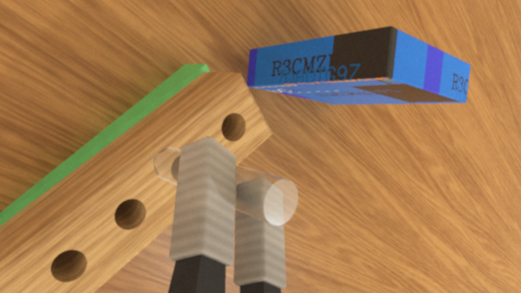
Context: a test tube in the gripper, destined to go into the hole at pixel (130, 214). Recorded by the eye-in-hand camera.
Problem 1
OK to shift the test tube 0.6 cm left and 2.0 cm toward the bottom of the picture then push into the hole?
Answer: Not yet. Swing the test tube's tail end 6° left, pivoting on its tip. Then make that move, and slide it straight in.
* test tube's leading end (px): [155, 159]
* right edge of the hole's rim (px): [146, 211]
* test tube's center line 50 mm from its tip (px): [263, 196]
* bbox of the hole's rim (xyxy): [114, 198, 146, 229]
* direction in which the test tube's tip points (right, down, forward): [-0.63, -0.17, 0.76]
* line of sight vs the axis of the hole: 26°
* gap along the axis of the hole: 0.9 cm
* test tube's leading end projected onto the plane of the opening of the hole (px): [144, 153]
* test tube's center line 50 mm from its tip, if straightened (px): [245, 203]
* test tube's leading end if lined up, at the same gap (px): [140, 223]
